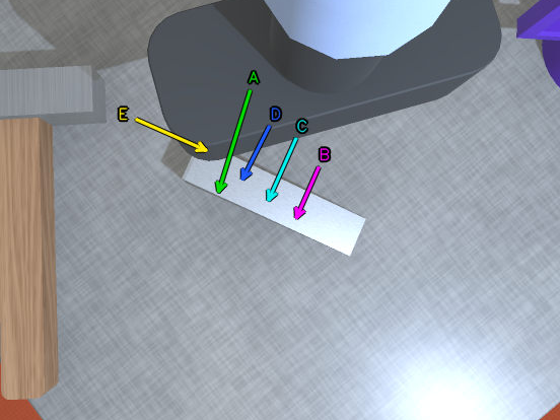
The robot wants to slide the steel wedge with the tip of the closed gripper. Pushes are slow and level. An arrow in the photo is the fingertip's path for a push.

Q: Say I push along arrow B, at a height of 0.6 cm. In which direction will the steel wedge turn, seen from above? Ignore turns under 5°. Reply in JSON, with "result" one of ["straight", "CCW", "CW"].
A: {"result": "CW"}
